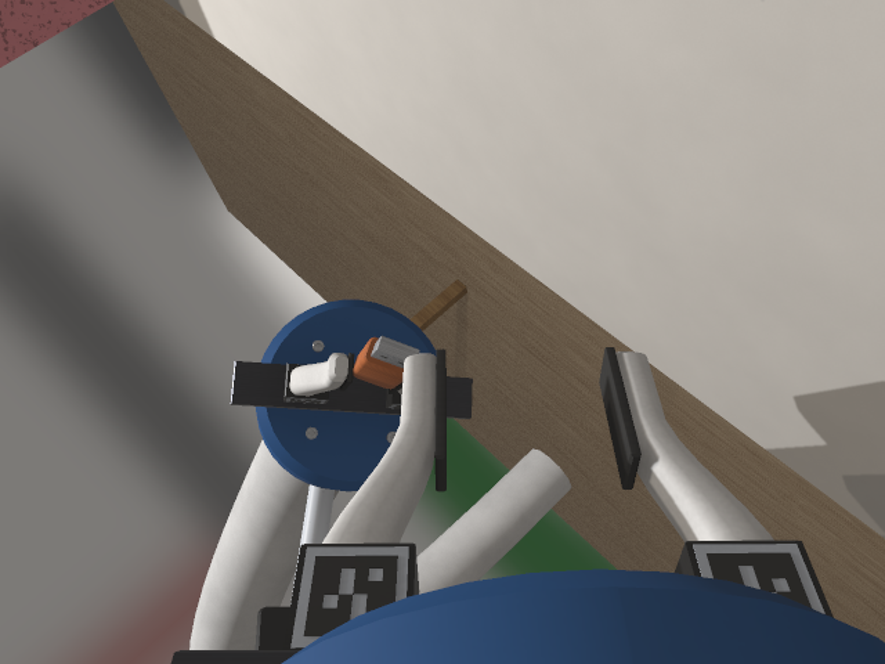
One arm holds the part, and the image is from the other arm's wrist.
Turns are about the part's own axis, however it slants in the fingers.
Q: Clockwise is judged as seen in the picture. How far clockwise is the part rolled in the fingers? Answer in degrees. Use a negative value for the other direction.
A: 16
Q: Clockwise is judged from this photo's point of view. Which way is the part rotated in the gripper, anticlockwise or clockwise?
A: Clockwise
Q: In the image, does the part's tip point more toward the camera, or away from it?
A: Toward
